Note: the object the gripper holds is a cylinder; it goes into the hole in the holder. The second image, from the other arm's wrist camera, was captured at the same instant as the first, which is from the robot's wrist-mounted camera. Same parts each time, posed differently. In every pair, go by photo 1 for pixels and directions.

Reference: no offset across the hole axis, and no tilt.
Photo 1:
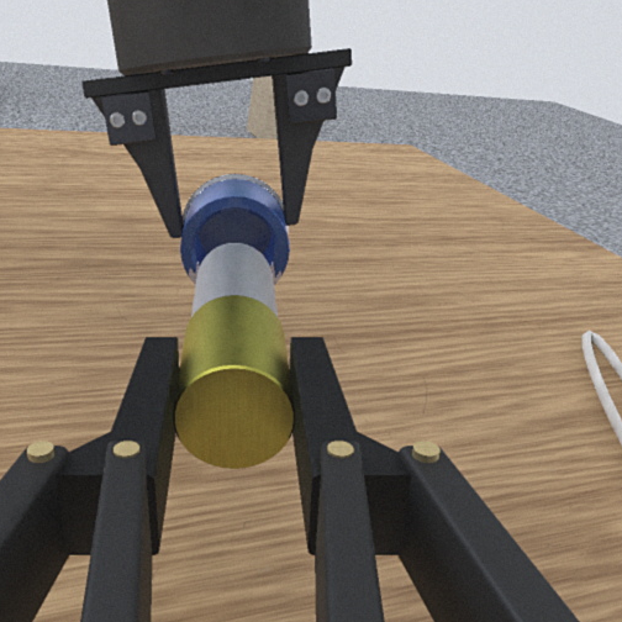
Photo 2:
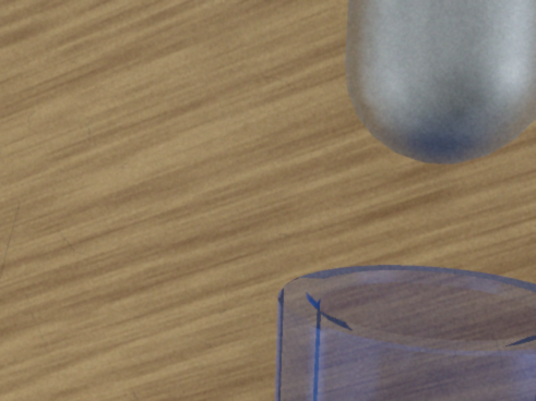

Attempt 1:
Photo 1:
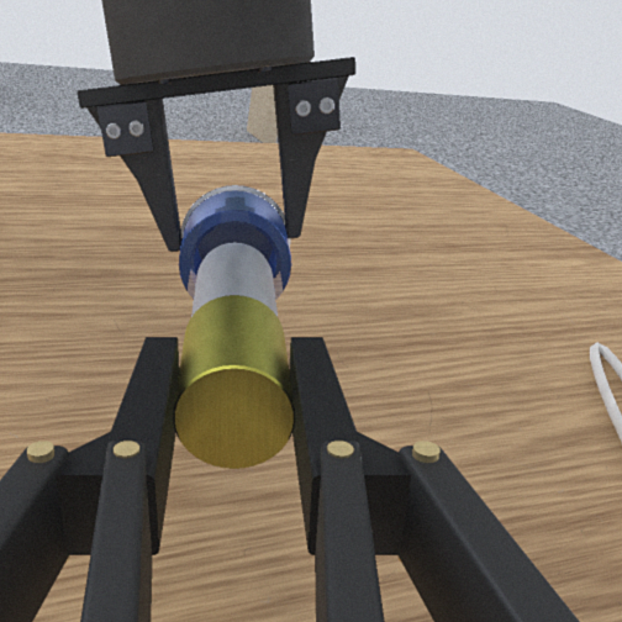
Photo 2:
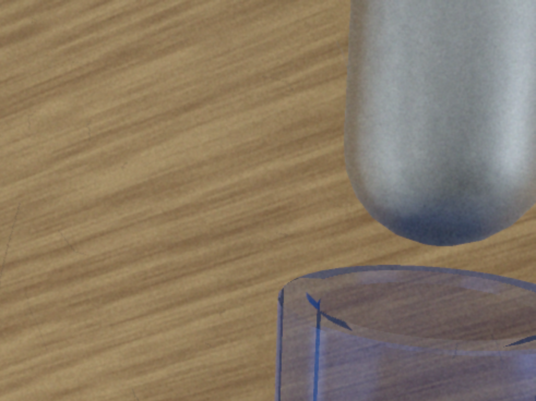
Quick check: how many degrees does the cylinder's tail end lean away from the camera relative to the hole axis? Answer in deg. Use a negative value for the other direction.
0
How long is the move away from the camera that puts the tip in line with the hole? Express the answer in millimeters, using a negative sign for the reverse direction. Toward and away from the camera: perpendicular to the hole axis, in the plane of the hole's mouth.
2.1
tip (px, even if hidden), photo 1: (234, 268)
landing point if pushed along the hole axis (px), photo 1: (234, 260)
